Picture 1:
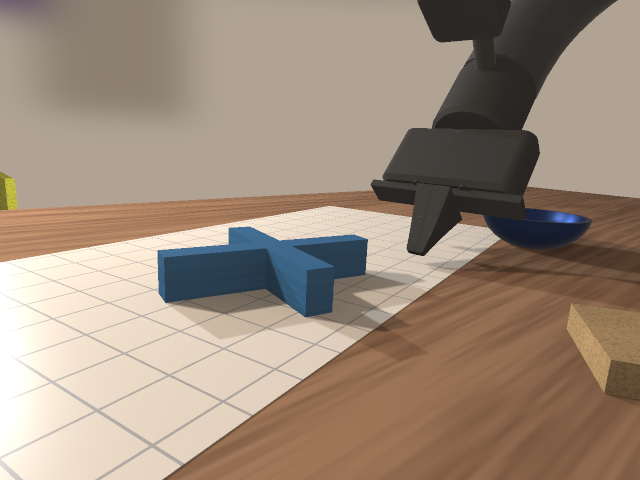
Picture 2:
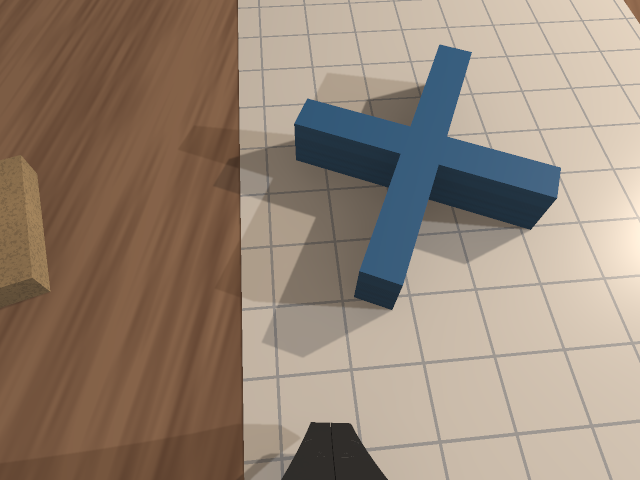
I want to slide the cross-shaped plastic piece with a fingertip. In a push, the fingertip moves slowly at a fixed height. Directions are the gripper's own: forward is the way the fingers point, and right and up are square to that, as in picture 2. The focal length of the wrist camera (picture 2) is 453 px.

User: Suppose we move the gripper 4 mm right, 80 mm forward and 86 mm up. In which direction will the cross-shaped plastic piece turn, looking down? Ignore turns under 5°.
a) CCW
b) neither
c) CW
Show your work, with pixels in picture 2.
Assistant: The push goes from [330, 428] to [344, 129].
In picture 2, it goes mostly up.
The center of mass is at [418, 163]. Projected to the push's height, it's at [416, 168].
The push's line passes left of the center of mass.
Pushing up, left of the center of mass, turns it clockwise.
Answer: c

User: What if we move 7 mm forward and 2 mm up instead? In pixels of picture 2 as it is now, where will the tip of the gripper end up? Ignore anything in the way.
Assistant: [330, 407]
